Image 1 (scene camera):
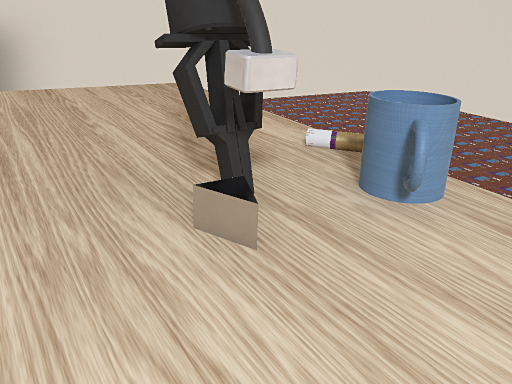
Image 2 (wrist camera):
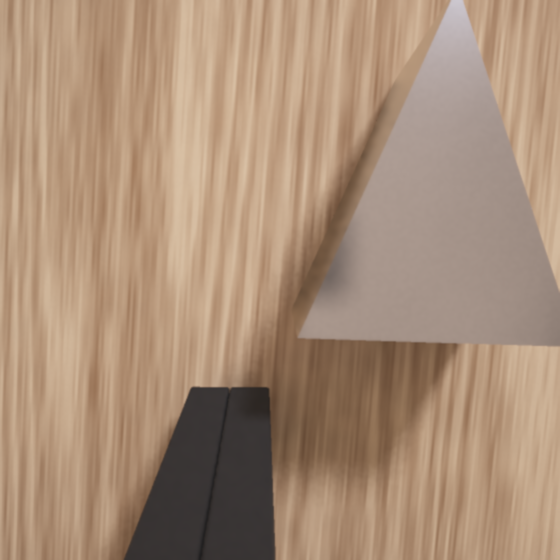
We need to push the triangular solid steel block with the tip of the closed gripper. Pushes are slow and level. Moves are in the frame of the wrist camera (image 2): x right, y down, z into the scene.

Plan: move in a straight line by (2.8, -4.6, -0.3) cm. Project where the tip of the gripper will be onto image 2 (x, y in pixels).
(364, 214)

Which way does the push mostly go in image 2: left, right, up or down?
up

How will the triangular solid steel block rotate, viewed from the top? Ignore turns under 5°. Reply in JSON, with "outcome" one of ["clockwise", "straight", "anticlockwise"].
{"outcome": "clockwise"}
